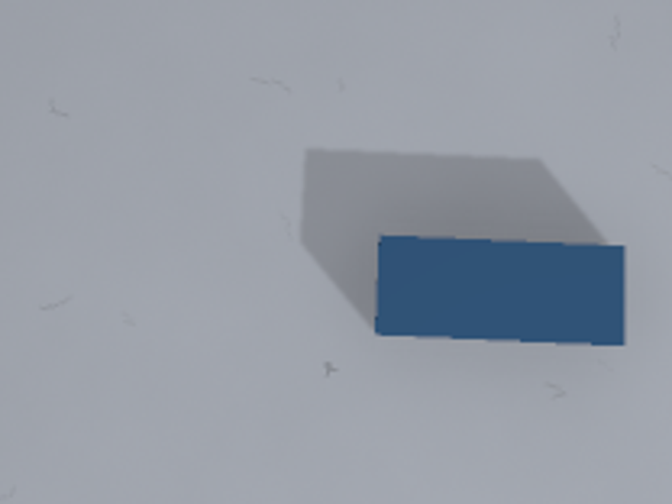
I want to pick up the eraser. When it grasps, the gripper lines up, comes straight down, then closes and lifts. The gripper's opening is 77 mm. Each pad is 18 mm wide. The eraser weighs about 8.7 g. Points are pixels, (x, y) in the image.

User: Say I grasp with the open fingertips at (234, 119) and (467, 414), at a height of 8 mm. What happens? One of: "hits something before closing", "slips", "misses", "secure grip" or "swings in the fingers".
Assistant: slips
